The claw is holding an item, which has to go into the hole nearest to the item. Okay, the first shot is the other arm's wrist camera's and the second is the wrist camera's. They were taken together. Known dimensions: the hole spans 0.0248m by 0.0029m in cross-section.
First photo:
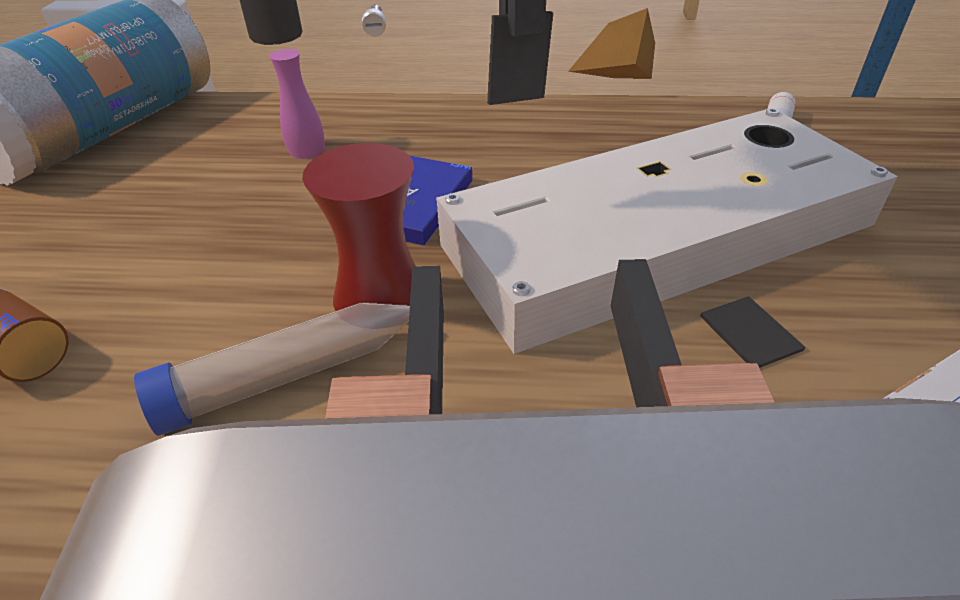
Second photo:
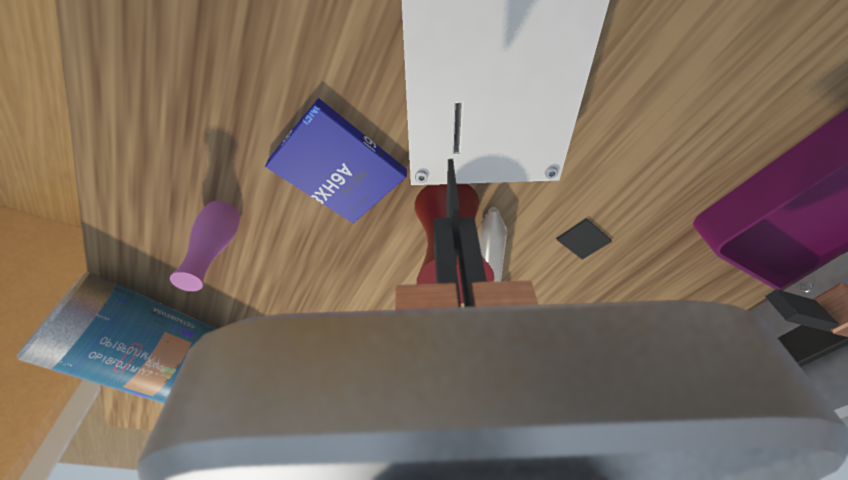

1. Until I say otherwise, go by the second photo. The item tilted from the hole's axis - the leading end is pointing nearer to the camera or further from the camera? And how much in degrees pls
5 deg further
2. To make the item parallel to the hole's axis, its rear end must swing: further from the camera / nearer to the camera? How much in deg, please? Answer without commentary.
5 deg further
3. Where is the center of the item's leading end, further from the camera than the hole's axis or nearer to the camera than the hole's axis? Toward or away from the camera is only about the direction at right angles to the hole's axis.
Nearer
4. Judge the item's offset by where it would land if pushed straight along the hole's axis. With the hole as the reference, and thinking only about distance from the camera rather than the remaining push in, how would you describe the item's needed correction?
Further from the camera
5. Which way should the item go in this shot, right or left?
It should go right.
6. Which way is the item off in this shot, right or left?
It's off to the left.
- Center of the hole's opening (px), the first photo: (521, 206)
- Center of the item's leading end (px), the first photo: (516, 100)
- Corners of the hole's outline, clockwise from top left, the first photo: (494, 211), (545, 197), (548, 200), (497, 215)
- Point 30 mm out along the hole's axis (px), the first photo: (523, 143)
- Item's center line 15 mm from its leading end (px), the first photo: (519, 61)
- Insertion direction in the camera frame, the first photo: [0.03, 0.74, 0.68]
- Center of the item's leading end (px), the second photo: (449, 187)
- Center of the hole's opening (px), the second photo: (457, 129)
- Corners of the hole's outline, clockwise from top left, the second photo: (455, 103), (462, 103), (459, 152), (453, 153)
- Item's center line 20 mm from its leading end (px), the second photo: (452, 218)
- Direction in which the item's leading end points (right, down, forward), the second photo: [0.00, -0.63, 0.78]
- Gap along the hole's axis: 45 mm
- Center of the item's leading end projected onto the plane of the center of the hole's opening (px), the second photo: (442, 129)
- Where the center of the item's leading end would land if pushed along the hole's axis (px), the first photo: (514, 197)
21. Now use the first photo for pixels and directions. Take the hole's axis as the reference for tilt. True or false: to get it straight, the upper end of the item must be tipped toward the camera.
True
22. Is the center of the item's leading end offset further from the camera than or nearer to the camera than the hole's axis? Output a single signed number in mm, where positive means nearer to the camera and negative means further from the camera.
-7
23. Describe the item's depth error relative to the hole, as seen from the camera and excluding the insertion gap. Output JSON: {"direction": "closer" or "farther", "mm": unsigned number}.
{"direction": "farther", "mm": 7}
